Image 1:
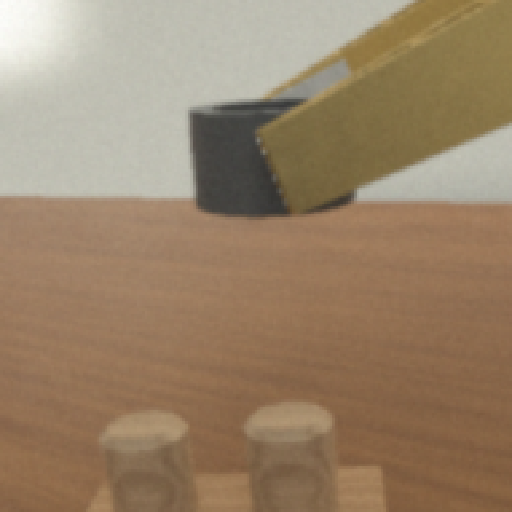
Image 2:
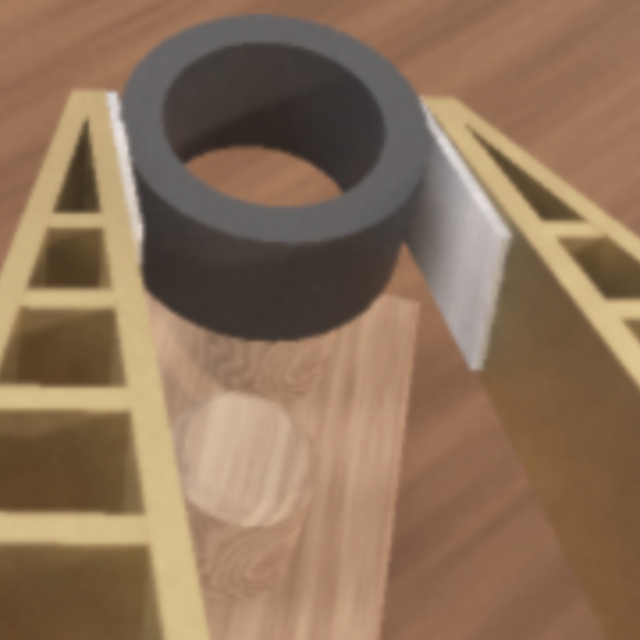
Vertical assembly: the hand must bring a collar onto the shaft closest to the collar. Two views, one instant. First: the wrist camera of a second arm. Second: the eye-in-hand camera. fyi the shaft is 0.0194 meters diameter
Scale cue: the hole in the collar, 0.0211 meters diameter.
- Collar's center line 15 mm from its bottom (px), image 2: [271, 128]
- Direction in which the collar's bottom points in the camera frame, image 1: [0.05, 0.88, 0.47]
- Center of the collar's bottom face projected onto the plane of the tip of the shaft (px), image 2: [202, 448]
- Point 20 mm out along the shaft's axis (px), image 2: [270, 358]
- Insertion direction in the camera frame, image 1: [0.10, 0.90, 0.43]
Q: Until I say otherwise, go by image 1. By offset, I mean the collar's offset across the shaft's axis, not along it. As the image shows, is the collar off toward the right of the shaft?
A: Yes
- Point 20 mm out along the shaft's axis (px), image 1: [279, 324]
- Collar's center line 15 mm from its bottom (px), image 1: [272, 112]
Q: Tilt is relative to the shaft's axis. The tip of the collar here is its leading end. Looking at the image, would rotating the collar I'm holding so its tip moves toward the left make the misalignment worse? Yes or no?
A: Yes
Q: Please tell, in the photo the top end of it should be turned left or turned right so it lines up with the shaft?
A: left
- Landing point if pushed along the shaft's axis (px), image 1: [295, 424]
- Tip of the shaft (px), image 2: [245, 448]
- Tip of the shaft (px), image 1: [287, 415]
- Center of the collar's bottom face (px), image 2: [255, 223]
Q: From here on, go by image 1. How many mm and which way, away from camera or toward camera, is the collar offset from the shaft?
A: 5 mm toward the camera.
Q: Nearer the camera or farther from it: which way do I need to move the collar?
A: Farther from it.
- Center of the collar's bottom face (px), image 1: [275, 201]
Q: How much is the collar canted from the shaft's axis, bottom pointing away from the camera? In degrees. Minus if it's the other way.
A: +2
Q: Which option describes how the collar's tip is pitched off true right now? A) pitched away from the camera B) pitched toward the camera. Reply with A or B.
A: A
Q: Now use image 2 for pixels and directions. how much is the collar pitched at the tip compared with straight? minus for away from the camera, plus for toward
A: -3°
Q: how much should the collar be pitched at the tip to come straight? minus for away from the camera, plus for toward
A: +3°
